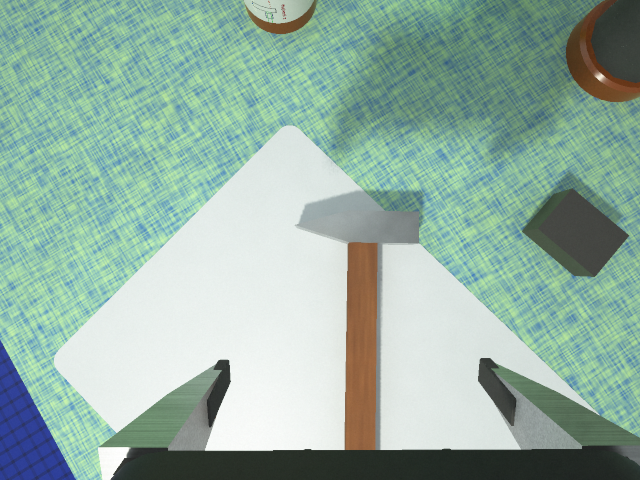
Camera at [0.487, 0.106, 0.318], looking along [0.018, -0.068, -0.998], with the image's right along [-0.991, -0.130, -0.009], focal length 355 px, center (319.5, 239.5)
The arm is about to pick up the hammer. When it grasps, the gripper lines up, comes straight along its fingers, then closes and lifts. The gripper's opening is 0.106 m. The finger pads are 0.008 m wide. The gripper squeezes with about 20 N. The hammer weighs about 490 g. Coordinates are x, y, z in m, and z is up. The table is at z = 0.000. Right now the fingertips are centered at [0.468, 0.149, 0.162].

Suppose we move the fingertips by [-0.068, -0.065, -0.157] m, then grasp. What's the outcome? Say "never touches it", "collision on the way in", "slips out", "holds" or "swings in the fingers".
collision on the way in

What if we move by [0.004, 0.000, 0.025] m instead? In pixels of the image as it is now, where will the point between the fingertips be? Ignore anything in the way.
[349, 389]

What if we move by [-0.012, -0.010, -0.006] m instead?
[382, 346]

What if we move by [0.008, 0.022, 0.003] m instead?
[329, 421]

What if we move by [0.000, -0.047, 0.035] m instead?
[379, 261]

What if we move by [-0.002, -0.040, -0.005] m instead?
[368, 276]

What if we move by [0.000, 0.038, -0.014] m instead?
[341, 445]

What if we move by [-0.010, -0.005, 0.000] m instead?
[377, 362]

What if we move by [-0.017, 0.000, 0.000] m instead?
[394, 375]
